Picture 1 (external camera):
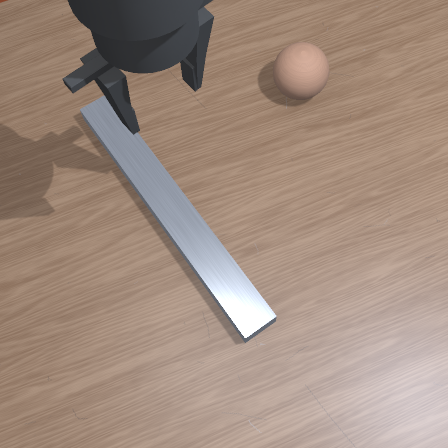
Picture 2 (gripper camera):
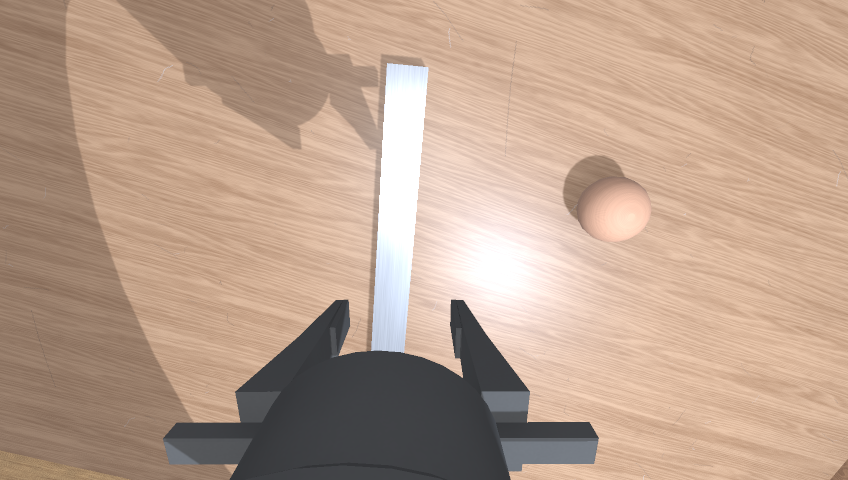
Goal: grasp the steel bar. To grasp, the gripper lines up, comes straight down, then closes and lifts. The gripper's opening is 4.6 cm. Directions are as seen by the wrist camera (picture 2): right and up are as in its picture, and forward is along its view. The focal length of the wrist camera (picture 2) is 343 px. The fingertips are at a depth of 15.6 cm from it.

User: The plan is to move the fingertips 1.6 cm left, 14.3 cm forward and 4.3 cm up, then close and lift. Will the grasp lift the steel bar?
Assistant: Yes

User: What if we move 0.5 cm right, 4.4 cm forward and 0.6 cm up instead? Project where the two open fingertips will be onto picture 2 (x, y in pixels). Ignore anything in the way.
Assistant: [374, 286] and [452, 286]

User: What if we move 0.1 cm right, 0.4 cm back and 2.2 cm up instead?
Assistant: [350, 265] and [453, 265]
